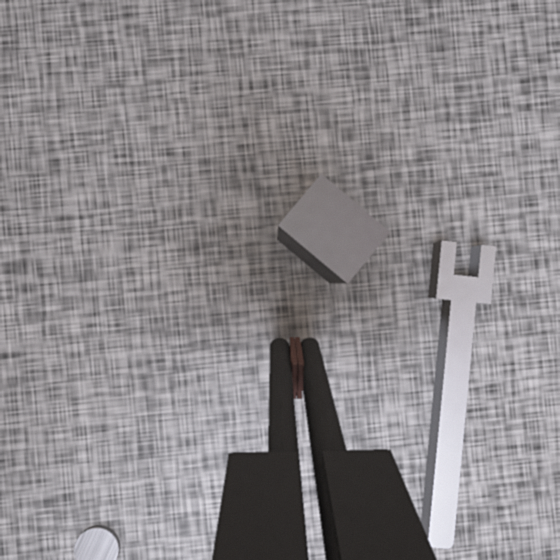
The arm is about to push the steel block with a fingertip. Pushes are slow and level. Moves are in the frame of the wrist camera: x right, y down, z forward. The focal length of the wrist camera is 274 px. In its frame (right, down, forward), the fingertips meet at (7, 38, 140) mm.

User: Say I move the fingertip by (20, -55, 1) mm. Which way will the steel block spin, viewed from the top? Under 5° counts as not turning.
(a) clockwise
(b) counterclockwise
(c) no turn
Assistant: b

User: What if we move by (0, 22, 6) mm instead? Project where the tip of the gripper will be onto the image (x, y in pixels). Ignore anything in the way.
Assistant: (293, 392)

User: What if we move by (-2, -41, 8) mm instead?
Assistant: (288, 273)

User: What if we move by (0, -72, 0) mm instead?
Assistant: (294, 212)
